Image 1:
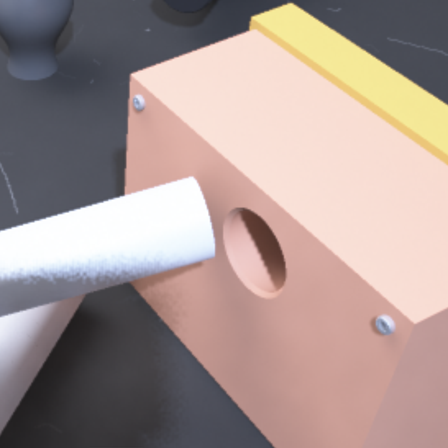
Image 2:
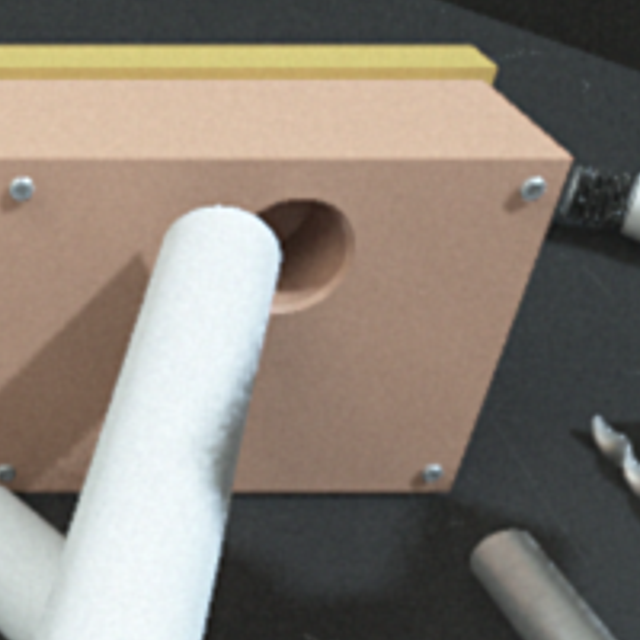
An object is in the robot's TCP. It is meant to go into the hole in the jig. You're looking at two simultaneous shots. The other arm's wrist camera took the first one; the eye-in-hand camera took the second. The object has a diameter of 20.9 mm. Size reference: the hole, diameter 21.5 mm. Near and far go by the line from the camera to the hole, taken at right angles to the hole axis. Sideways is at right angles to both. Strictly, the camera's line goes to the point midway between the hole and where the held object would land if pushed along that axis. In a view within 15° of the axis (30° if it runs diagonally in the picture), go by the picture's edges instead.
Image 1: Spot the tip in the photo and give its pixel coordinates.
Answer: (202, 217)

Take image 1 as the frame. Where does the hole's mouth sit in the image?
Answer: (253, 253)

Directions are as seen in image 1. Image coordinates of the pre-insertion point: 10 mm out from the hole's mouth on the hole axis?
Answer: (219, 268)

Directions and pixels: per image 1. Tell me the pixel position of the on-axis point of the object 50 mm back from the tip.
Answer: (9, 272)

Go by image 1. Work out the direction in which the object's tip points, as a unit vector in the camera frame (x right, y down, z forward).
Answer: [0.96, -0.27, -0.08]

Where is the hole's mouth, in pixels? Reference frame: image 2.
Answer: (289, 257)

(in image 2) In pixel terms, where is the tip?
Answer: (219, 256)

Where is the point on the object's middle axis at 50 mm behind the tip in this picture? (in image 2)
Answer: (168, 450)

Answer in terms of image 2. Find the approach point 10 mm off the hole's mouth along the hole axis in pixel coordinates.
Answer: (304, 283)

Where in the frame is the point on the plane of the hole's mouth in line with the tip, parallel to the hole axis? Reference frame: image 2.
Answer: (214, 244)

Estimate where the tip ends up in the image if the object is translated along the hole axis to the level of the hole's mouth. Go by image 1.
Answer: (218, 210)

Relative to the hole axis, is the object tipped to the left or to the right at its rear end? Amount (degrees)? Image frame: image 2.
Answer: Left, 22 degrees

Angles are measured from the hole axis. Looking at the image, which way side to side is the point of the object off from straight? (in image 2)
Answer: Right

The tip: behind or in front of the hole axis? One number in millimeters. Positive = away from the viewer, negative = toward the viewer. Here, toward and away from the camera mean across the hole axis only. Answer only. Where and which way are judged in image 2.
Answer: -10.1

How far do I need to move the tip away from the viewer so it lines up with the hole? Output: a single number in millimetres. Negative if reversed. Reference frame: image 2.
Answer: 10.1

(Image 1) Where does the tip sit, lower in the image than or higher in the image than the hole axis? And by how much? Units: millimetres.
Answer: Higher, 13.1 mm

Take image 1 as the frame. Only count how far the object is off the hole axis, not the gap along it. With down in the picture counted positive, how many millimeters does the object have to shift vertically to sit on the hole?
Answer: 13.1 mm
